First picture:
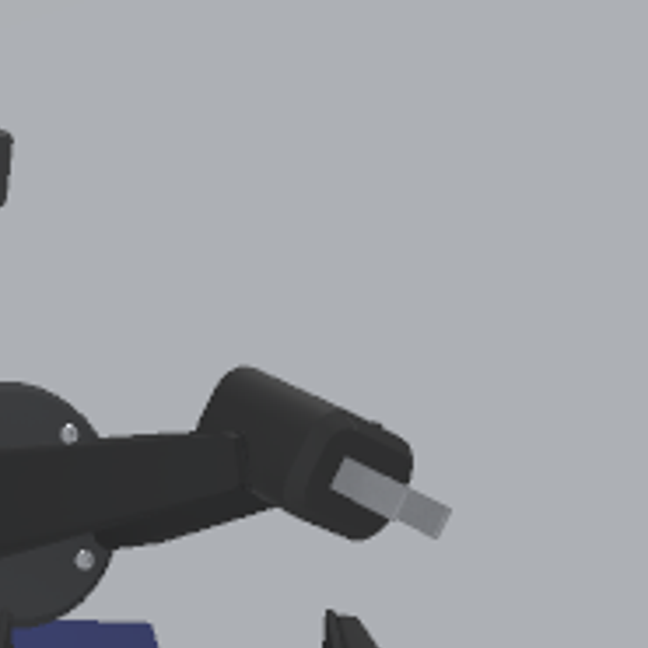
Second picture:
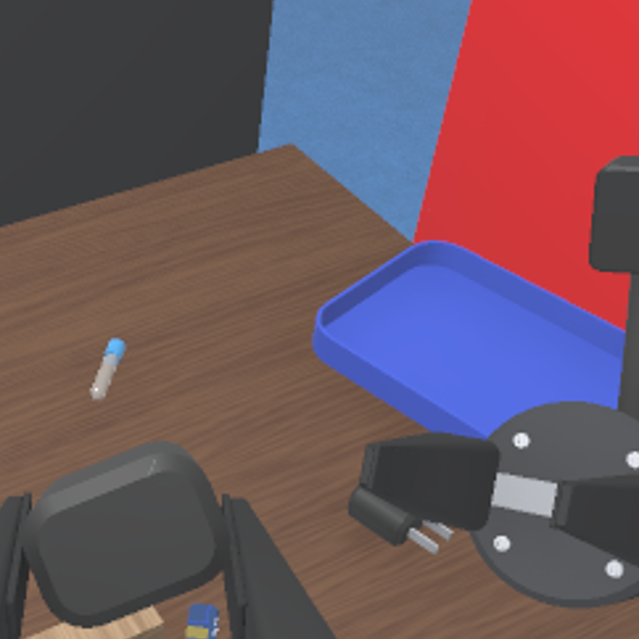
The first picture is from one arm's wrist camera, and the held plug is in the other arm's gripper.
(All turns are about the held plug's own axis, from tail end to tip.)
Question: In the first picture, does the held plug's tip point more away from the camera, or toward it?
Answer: Toward
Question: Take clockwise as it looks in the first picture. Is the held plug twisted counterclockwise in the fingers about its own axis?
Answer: No
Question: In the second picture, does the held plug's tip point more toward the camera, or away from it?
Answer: Away
